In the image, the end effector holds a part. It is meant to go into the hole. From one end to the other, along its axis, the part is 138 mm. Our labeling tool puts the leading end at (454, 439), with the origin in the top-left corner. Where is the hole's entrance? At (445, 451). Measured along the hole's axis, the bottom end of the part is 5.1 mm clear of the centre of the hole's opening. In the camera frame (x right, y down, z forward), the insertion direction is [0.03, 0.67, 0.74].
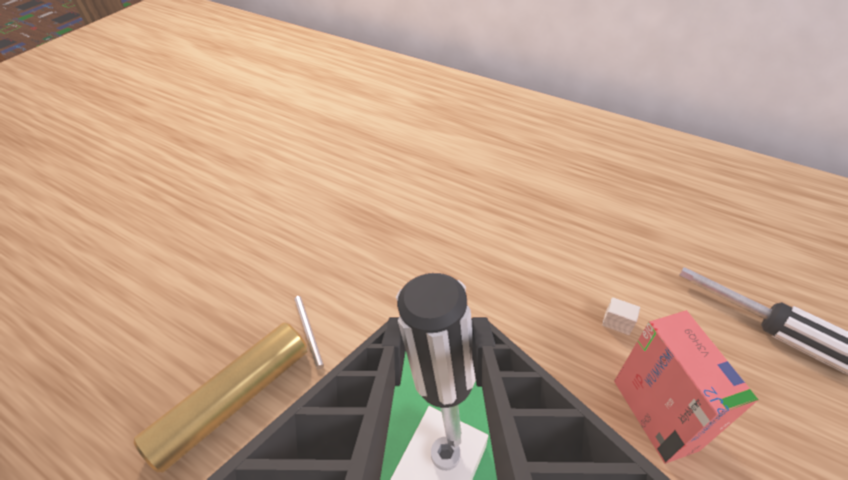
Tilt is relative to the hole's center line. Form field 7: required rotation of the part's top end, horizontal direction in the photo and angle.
Right, 4.8°

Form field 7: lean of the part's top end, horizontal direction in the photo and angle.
Left, 4.8°

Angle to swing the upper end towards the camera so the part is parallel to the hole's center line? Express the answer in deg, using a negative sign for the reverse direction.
0.9

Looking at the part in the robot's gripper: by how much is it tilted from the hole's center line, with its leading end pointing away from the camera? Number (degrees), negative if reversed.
-0.9

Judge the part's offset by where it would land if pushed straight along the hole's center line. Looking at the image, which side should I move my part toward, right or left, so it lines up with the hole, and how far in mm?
Left, 5 mm

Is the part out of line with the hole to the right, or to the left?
right

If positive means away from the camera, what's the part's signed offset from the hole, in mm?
+5 mm

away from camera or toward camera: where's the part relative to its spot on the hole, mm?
away from camera, 5 mm

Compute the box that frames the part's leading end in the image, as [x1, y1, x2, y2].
[448, 433, 460, 446]

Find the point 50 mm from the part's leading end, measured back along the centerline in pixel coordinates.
(448, 401)

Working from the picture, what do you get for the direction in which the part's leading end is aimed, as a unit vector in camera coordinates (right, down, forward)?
[0.11, 0.68, 0.72]

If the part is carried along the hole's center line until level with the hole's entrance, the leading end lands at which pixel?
(454, 442)
